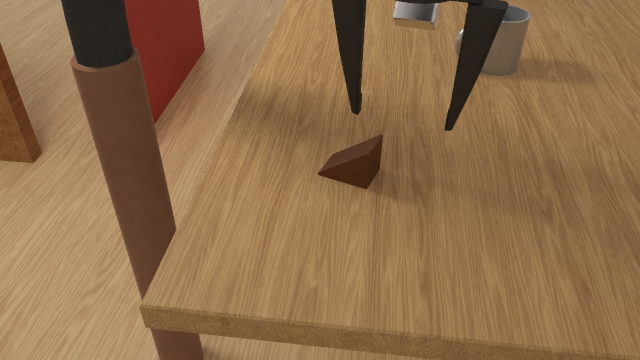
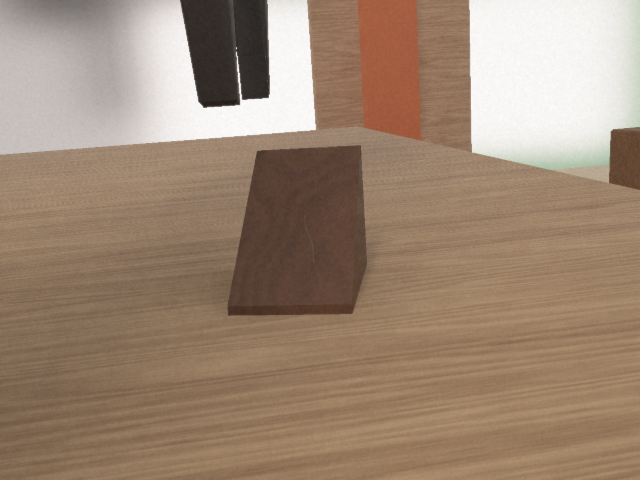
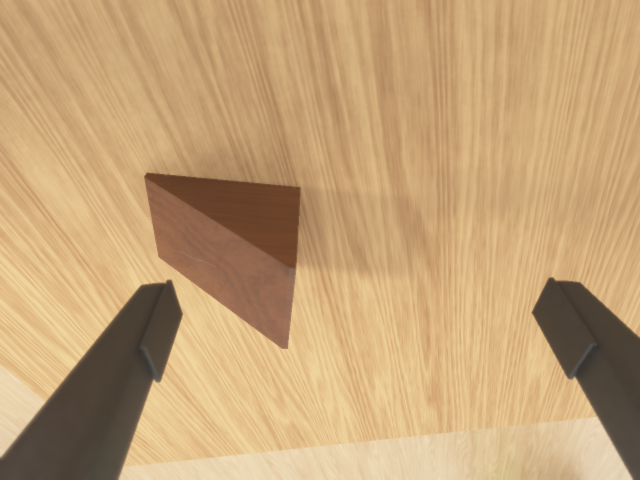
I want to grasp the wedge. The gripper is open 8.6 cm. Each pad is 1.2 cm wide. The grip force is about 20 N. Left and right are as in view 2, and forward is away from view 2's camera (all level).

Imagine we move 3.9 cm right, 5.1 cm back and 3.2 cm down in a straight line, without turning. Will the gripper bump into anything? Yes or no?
No
